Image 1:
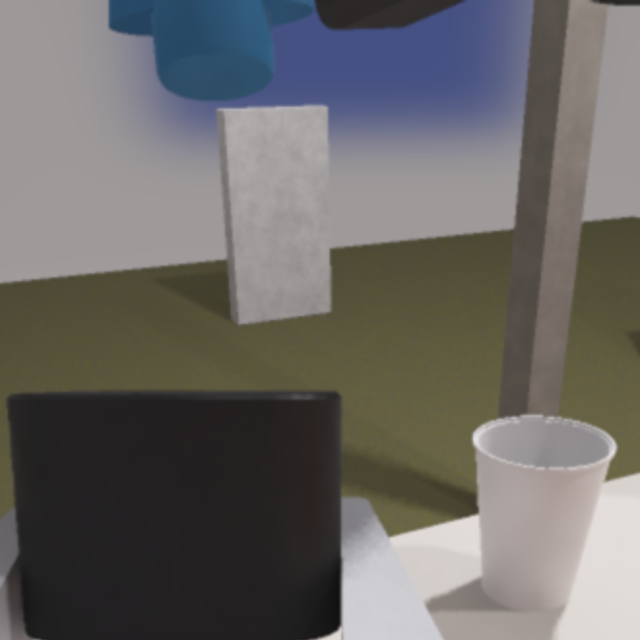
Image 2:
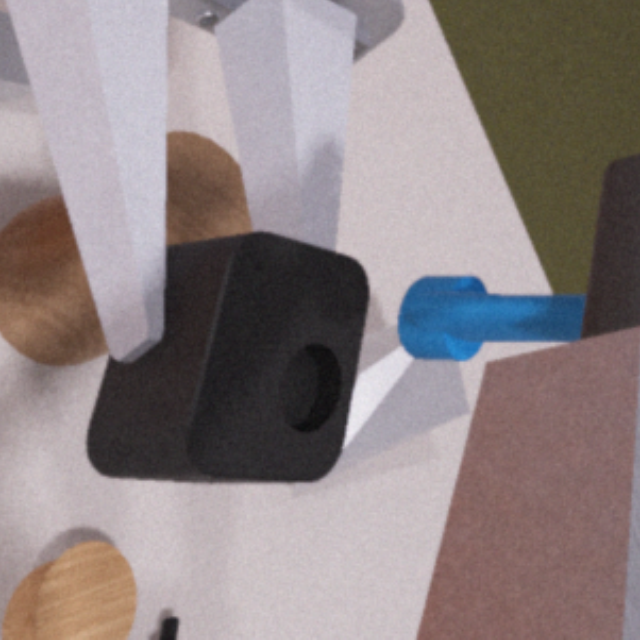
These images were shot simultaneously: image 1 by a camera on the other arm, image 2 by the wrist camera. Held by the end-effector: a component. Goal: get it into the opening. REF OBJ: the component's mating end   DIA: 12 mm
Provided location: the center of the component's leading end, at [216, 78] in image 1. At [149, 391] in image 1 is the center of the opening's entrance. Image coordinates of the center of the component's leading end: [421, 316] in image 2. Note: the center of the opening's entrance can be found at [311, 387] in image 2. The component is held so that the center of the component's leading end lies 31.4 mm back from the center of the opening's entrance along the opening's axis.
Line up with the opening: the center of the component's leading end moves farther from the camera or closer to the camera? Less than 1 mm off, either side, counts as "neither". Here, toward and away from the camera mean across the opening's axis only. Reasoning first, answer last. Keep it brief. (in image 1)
Image 1: tip at [216, 78], opening at [149, 391]
Image 2: tip at [421, 316], opening at [311, 387]
Let g be the gap along the axis, d the offset away from image 1's camera, and s the offset to the right in image 1
s ≈ 8.5 mm
In image 1 it looks 31.2 mm out along the axis: 1.0 g + 0.01 d = 31.2
In image 2 it looks -8.8 mm across the axis (down is positive): 1.0 d + 0.02 s = -8.8
Solving: g = 31.3 mm, d = -9.0 mm
=> Farther

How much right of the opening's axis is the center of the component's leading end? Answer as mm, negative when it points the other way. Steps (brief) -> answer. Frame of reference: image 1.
Tip at [216, 78], opening at [149, 391]
Gap along the axis ≈ 31.4 mm
Pushed straight in, it lands at [224, 392]
Its miss has a component of 75.8 px right
Scale that way ≈ 8.94 px/mm
Offset = 75.8 / 8.94 = 8.5 mm
=> 8.5

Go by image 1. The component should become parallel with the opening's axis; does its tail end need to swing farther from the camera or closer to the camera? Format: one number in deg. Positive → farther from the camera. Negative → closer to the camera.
-5

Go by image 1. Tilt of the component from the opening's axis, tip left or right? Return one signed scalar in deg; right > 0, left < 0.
4

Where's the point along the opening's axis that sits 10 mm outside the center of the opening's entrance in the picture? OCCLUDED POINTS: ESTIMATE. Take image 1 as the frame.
[145, 303]

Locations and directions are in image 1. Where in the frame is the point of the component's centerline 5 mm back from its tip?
[212, 25]

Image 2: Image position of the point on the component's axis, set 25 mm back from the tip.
[560, 318]

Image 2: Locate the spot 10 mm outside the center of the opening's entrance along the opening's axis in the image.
[355, 384]

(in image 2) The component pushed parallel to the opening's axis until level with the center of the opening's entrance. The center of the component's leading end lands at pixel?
[277, 331]
